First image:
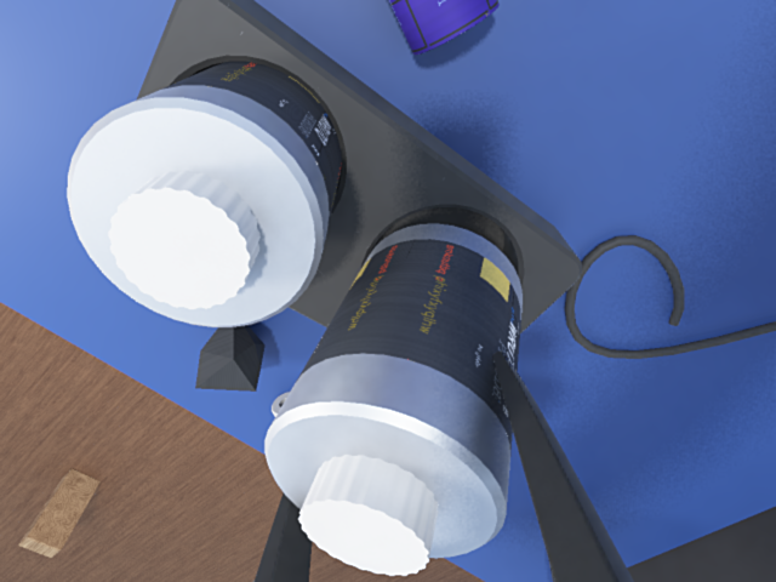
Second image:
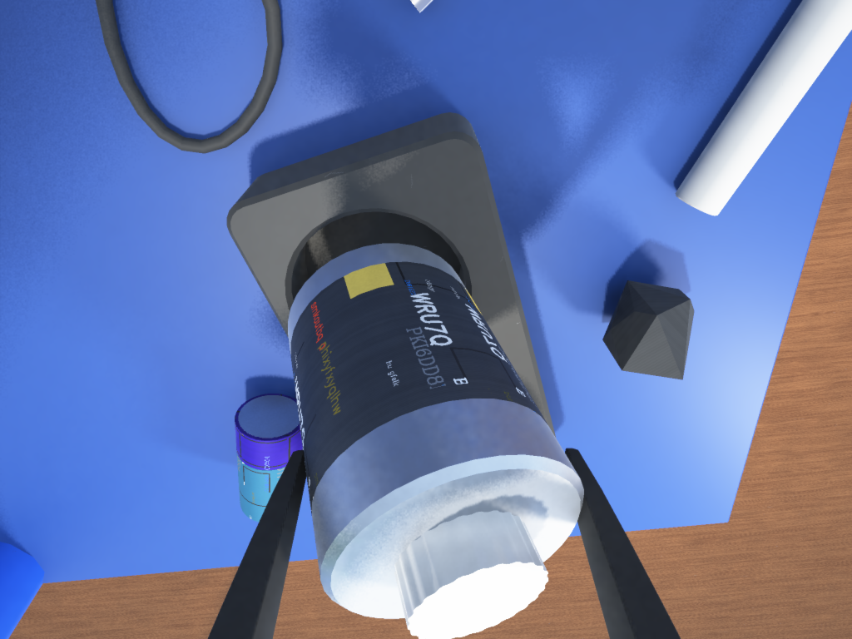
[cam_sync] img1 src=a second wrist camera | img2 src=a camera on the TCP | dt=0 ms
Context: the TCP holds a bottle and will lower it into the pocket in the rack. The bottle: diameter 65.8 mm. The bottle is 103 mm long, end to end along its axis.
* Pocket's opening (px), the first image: (441, 281)
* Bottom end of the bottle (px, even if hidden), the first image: (439, 292)
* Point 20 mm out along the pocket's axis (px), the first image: (447, 307)
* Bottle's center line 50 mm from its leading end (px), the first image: (412, 380)
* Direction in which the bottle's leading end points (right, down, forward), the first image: [0.27, -0.58, 0.77]
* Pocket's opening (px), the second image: (379, 297)
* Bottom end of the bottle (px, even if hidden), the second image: (379, 319)
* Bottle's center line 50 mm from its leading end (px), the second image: (415, 421)
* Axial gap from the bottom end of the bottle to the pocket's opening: 12 mm
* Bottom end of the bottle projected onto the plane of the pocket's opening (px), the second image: (381, 302)
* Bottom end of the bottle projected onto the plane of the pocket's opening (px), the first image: (437, 278)
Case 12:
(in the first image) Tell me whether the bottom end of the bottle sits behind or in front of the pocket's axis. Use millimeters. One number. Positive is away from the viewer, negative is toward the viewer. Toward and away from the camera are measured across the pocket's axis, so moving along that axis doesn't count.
-2
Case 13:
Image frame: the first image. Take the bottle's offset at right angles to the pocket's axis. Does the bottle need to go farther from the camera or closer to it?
Farther from the camera, by 2 mm.
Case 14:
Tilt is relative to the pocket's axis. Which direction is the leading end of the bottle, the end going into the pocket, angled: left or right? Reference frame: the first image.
right
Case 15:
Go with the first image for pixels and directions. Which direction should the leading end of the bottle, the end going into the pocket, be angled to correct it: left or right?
left
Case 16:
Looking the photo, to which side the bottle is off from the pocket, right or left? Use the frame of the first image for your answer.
Left
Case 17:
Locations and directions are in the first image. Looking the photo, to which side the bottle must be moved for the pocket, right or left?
Right
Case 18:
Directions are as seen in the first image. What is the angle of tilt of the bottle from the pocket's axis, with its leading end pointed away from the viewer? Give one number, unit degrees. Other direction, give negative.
0
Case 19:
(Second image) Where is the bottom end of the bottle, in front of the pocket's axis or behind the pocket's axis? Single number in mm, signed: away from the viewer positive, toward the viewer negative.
2
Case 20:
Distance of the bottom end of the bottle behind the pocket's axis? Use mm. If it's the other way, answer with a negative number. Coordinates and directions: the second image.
2
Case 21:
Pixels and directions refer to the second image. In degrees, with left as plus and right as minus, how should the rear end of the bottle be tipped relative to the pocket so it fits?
+16°
